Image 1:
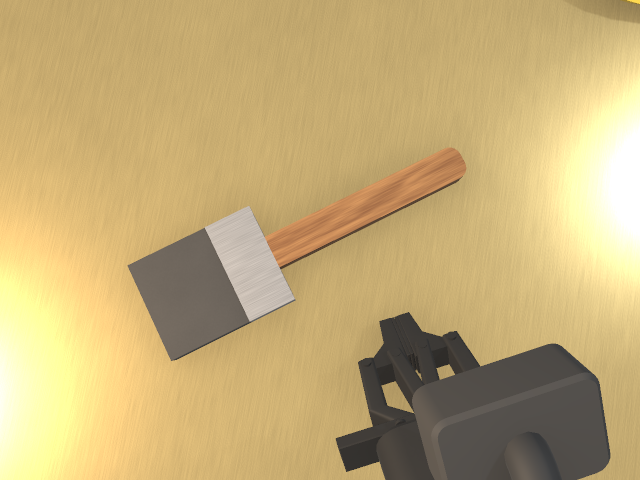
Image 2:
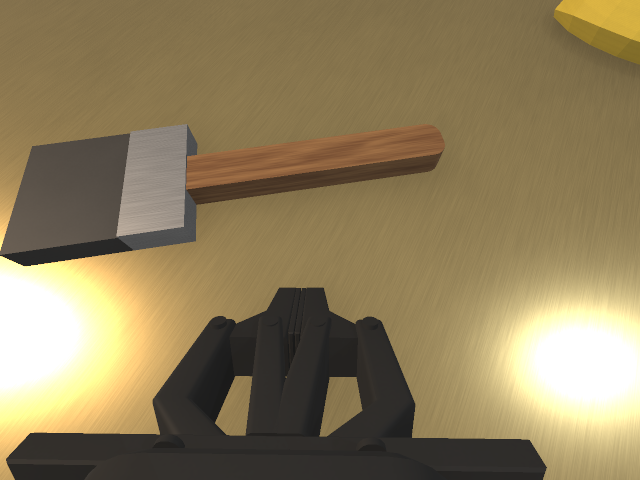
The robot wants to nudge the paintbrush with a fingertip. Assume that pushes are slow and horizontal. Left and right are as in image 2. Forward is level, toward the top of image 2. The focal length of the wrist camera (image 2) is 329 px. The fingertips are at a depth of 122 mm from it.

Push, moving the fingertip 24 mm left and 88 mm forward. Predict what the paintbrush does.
It slides, and turns counterclockwise by about 30° (seen from above).
